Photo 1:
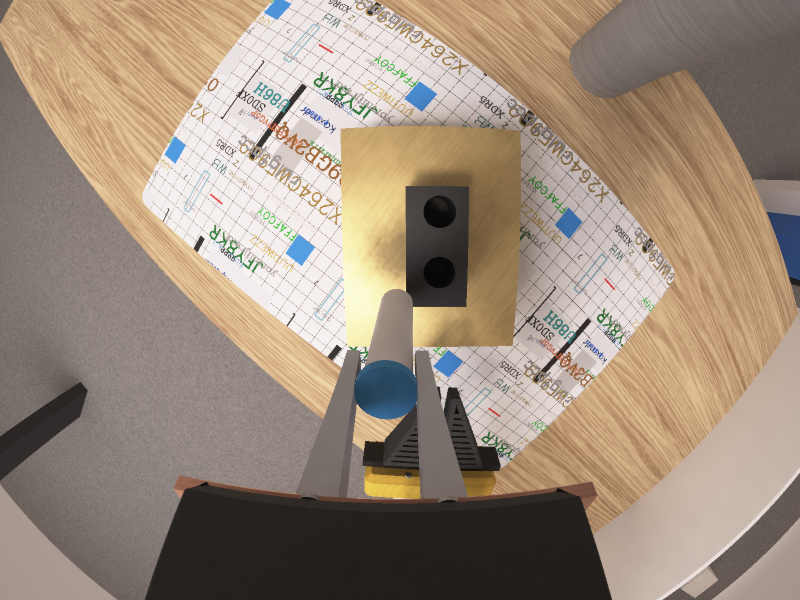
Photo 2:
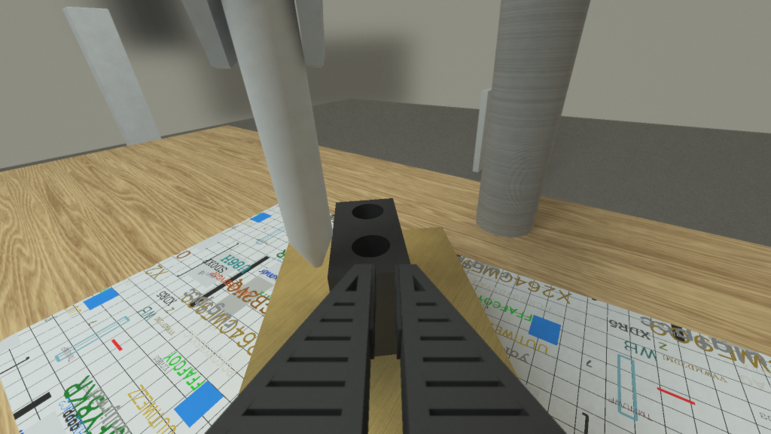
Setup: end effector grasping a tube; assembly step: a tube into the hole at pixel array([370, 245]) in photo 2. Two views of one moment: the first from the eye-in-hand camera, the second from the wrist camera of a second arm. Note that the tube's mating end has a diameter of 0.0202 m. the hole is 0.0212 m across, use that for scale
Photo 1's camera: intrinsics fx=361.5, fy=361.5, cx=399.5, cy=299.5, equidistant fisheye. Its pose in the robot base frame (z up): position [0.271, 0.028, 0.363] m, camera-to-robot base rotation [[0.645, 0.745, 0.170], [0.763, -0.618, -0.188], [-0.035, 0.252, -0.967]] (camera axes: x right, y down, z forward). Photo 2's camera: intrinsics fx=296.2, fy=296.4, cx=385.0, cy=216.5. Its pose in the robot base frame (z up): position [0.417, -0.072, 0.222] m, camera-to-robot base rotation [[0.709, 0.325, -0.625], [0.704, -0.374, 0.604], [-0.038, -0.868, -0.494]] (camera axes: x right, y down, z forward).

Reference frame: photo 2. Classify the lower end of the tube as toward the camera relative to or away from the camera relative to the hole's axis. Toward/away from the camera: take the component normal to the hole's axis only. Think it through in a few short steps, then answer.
Leading end at (317, 264), hole at (370, 245)
Gap along the axis ≈ 1.8 mm
Pushed straight in, it lands at (317, 267)
Its miss has a component of 13.5 px toward the camera
Scale that way ≈ 1.14 px/mm
Offset = 13.5 / 1.14 = 11.8 mm
Final answer: Toward
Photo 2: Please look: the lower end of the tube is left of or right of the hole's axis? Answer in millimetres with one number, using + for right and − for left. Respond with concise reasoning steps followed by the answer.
Leading end at (317, 264), hole at (370, 245)
Gap along the axis ≈ 1.8 mm
Pushed straight in, it lands at (317, 267)
Its miss has a component of 55.2 px left
Scale that way ≈ 1.93 px/mm
Offset = 55.2 / 1.93 = 28.6 mm
Final answer: -28.6
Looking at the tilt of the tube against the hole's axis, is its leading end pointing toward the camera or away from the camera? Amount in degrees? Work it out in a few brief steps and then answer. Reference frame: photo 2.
If it were straight, the tube would be seen about 53° from end-on
It's seen about 48° from end-on
Its tail end leans 53 - 48 = 5° toward the camera, so its leading end points away from the camera
Final answer: 5° away
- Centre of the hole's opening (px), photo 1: (439, 272)
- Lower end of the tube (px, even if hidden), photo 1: (398, 294)
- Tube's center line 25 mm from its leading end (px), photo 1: (396, 308)
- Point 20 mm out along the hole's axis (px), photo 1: (441, 278)
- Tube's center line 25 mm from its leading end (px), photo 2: (308, 223)
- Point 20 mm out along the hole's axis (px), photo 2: (368, 213)
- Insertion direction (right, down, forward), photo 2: [0.04, 0.87, 0.49]
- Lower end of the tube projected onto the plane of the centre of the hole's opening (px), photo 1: (398, 294)
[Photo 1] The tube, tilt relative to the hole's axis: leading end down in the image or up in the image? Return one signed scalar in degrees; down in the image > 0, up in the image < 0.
-5
